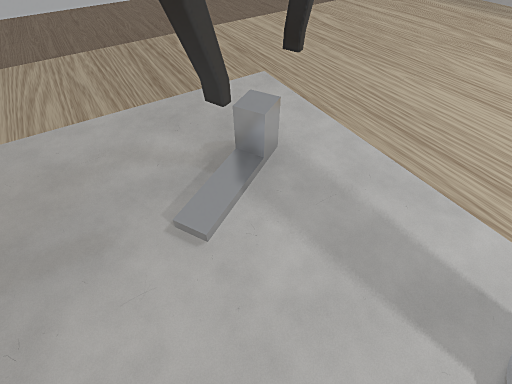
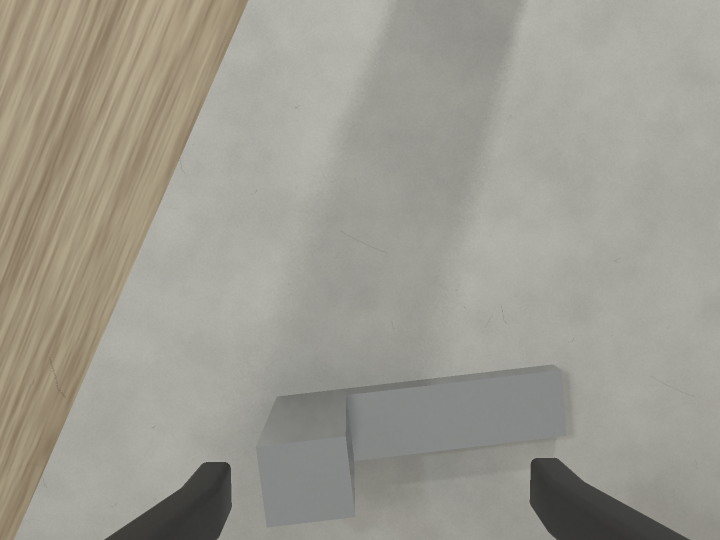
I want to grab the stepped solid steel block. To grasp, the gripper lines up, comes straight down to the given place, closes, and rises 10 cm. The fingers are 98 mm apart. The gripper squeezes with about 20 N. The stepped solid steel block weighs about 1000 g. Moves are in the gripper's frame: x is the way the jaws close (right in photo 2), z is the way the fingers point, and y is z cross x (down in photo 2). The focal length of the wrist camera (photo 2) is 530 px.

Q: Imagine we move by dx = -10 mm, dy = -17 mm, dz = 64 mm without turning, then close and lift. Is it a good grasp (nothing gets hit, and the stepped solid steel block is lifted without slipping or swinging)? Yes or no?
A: No
